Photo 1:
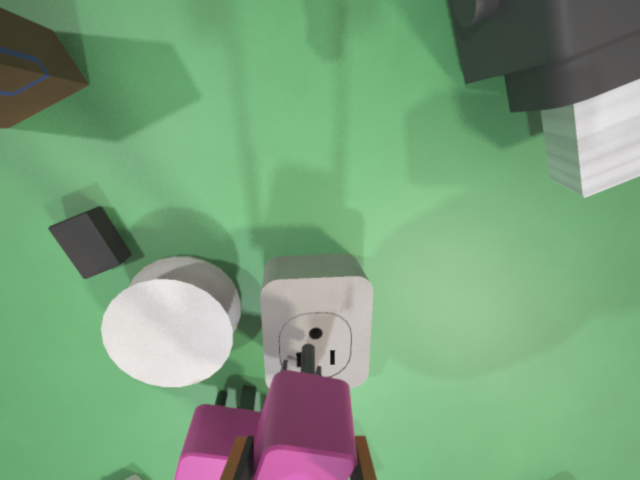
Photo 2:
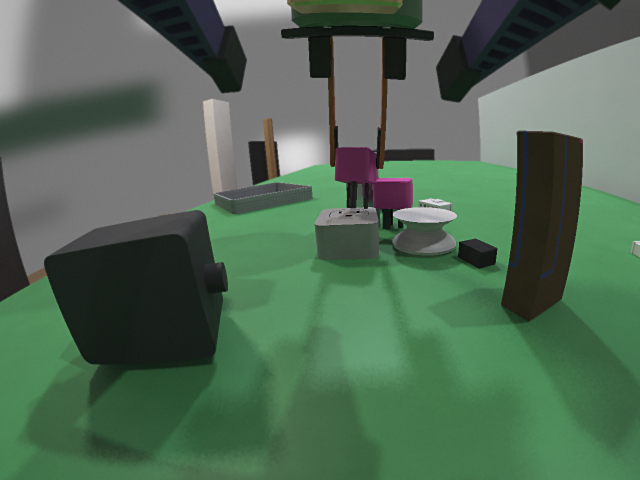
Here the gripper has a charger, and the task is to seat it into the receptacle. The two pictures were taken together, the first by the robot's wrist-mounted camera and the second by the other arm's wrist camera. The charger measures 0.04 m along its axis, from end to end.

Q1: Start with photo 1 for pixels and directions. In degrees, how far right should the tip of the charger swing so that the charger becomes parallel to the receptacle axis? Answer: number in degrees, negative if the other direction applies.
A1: -6
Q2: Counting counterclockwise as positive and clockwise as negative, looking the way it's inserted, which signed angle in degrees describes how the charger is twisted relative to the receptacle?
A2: -15°
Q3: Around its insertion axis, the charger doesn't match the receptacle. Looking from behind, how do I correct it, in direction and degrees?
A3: Counter-clockwise by 15°
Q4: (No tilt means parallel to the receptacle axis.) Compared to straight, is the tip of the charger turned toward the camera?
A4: Yes
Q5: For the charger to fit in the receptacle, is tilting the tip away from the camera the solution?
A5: Yes
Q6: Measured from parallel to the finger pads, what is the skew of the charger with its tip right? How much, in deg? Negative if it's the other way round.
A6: 0
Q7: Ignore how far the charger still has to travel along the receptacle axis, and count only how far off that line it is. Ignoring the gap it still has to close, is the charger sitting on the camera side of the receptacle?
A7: No
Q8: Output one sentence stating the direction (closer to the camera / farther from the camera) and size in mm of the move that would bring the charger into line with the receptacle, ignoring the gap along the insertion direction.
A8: Move it 1.8 mm closer to the camera.
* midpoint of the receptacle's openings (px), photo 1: (315,347)
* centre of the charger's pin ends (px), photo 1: (304,358)
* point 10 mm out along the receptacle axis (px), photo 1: (318,365)
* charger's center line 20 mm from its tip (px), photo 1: (302,410)
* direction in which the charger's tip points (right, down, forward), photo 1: [-0.01, -0.49, 0.87]
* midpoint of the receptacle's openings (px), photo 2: (348,213)
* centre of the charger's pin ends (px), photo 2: (355,208)
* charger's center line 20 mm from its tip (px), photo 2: (356,179)
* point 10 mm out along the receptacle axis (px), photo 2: (348,199)
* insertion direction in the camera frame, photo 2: [0.08, 0.95, 0.31]
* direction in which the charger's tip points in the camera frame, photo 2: [-0.04, 0.99, 0.13]
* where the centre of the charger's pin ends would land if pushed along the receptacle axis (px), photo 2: (355,212)
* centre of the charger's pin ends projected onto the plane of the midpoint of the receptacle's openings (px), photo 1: (303,353)
